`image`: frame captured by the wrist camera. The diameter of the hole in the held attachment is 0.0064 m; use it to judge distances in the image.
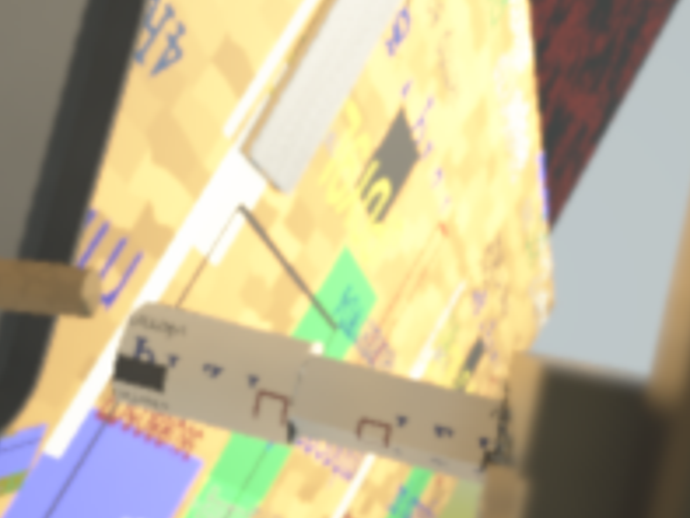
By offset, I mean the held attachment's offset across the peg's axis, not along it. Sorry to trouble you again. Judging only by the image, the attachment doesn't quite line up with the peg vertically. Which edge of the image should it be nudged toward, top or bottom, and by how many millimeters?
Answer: Top, 6.3 mm

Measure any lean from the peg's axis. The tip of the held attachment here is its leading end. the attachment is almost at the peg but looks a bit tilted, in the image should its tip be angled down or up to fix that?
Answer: its tip should be angled down.

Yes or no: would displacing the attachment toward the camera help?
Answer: Yes
